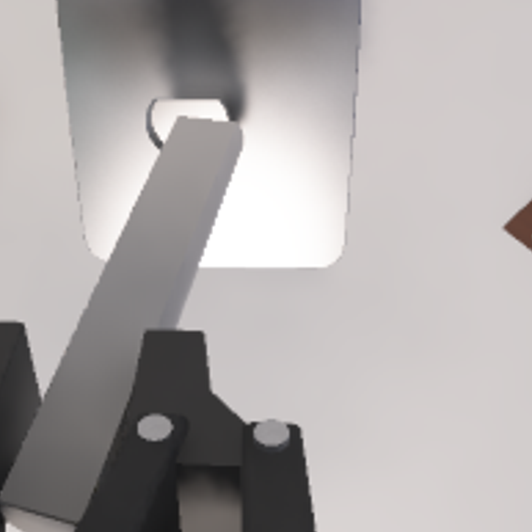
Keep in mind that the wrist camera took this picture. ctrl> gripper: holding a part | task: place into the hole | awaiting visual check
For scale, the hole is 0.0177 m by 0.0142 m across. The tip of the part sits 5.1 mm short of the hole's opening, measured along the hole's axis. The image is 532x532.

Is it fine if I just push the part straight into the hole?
Not yet. Tilt the part's rear end 8 deg to the right and 13 deg nearer to the camera, pivoting on its tip. Move the part 5.0 mm to the left and 1.2 mm further from the camera. Then slide it straight in.
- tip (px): x=209, y=134
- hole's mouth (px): x=188, y=123
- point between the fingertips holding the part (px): x=90, y=372
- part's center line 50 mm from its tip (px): x=135, y=306
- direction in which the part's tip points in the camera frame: [0.25, -0.66, 0.71]
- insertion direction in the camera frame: [0.07, -0.51, 0.85]
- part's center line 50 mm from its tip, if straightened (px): x=185, y=271
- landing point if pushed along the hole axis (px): x=210, y=123
